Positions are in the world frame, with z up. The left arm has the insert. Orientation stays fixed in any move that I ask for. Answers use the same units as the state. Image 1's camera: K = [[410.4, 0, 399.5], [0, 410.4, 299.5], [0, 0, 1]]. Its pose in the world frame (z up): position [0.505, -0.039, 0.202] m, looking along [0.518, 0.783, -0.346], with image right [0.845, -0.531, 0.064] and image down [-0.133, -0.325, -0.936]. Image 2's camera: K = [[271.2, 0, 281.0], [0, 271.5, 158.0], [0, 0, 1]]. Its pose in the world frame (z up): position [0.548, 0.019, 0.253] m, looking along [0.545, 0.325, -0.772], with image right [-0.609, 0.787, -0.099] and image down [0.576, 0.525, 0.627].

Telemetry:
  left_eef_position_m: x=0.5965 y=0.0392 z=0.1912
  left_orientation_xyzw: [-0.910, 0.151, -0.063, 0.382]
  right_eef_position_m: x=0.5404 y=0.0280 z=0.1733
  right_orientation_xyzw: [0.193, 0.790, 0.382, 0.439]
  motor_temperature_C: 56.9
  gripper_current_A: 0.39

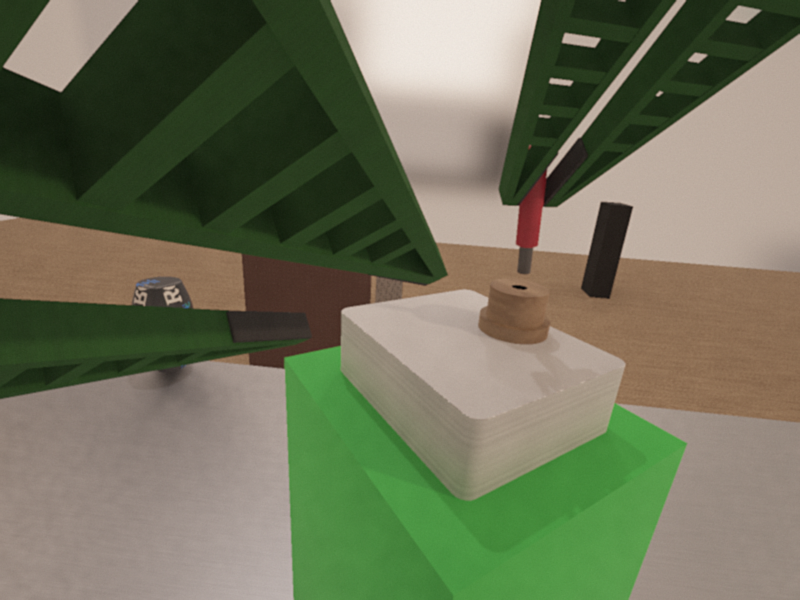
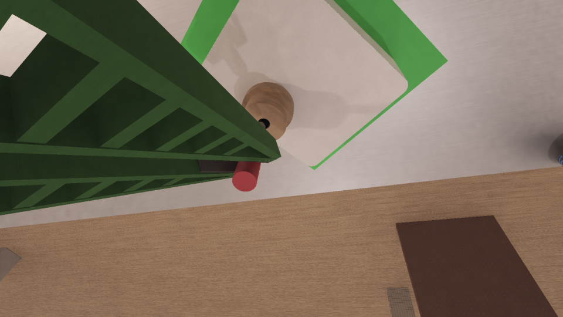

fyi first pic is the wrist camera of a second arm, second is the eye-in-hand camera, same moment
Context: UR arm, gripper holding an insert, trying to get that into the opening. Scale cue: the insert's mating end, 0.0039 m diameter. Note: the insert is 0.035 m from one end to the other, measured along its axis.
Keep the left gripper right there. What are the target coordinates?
x=0.5965 y=0.0392 z=0.1912
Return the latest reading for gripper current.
0.39 A
